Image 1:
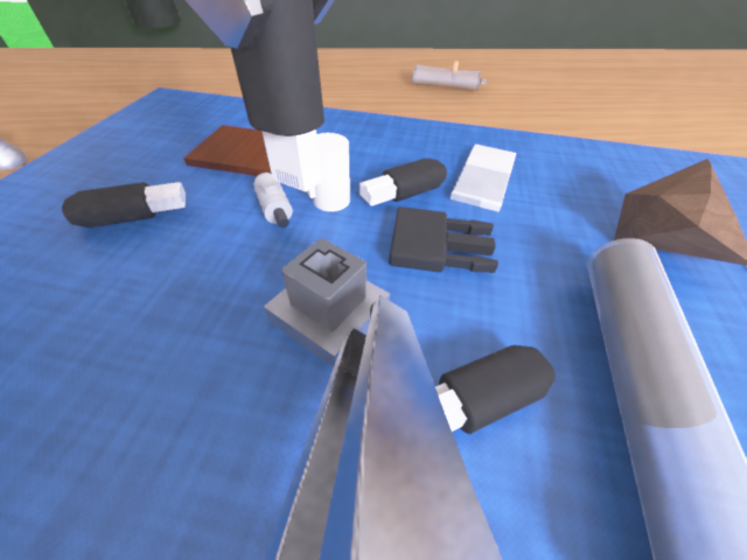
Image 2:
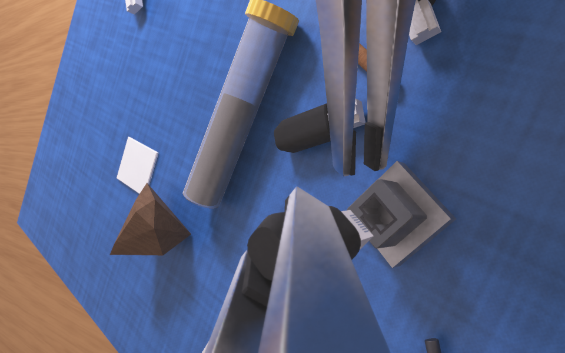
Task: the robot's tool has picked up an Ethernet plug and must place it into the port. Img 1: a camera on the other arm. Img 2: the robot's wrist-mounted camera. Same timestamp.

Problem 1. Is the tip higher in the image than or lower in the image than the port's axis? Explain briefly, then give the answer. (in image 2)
Tip at [355, 229], port at [377, 213]
Gap along the axis ≈ 28.3 mm
Pushed straight in, it lands at [388, 227]
Its miss has a component of 14.5 px down in the image
Scale that way ≈ 2.57 px/mm
Offset = 14.5 / 2.57 = 5.6 mm
So: Lower
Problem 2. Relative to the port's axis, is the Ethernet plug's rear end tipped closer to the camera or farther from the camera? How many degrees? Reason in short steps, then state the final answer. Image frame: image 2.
Tip at [355, 229]
30 mm back along its center line: [308, 242]
If it were straight, that would be at [306, 231]
The difference has a component of 1.5 px closer to the camera
At about 3.09 px/mm, that's 1.5 / 3.09 = 0.5 mm
Its rear end leans asin(0.5 / 30) = 1° that way, so its tip points farther from the camera
So: Closer, 1 degree
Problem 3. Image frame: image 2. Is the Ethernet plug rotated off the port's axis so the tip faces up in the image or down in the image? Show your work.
Tip at [355, 229]
30 mm back along its center line: [308, 242]
If it were straight, that would be at [306, 231]
The difference has a component of 10.9 px down in the image
At about 3.71 px/mm, that's 10.9 / 3.71 = 2.9 mm
Its rear end leans asin(2.9 / 30) = 6° that way, so its tip points up in the image
So: Up
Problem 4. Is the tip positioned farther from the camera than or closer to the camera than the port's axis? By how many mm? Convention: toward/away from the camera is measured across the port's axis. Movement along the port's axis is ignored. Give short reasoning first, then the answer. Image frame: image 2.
Image 2: tip at [355, 229], port at [377, 213]
Image 1: tip at [297, 181], port at [324, 265]
Let g be the gap along the axis, d the offset away from image 2's camera, and s the offset downward in image 2
s ≈ 5.6 mm
In image 2 it looks 7.0 mm out along the axis: 0.4 g + 0.92 d - 0.04 s = 7.0
In image 1 it looks 23.5 mm out along the axis: 0.7 g + 0.06 d + 0.72 s = 23.5
Solving: g = 28.2 mm, d = -4.4 mm
So: Closer, 4.4 mm
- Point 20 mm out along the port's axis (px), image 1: [319, 216]
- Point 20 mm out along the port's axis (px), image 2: [354, 212]
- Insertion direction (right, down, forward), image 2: [0.59, 0.09, 0.80]
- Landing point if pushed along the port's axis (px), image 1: [309, 255]
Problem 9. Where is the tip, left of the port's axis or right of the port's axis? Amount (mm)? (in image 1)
Left, 4.6 mm
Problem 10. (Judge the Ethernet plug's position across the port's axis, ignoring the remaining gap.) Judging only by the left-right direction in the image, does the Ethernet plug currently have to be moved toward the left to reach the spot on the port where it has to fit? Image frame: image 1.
No
